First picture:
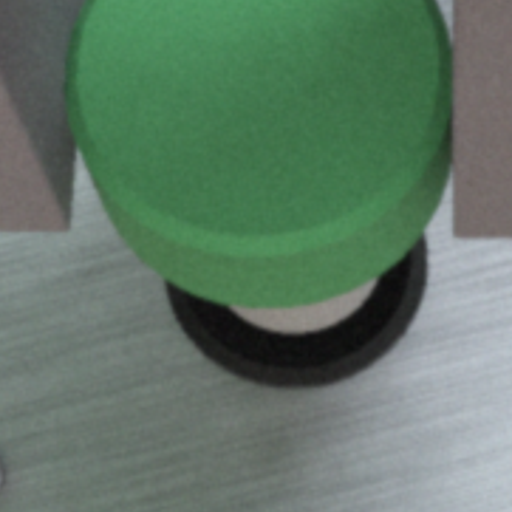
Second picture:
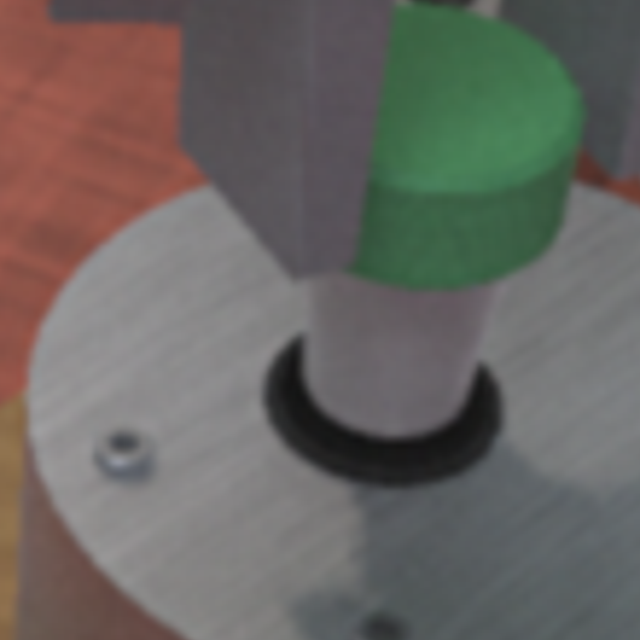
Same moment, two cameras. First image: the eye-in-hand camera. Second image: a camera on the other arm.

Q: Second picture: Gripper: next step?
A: It's lined up and straight, so guide it straight in.
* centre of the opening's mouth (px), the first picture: [295, 258]
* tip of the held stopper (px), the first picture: [295, 248]
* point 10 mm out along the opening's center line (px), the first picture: [286, 212]
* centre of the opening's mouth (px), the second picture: [383, 395]
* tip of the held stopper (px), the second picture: [386, 381]
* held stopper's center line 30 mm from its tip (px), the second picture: [427, 112]
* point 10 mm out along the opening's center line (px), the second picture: [396, 311]
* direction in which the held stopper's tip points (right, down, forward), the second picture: [-0.05, 0.75, 0.66]
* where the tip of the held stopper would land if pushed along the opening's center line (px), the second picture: [383, 397]
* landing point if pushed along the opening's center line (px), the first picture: [296, 257]

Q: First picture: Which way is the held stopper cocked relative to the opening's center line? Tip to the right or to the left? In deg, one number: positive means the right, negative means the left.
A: 0.0
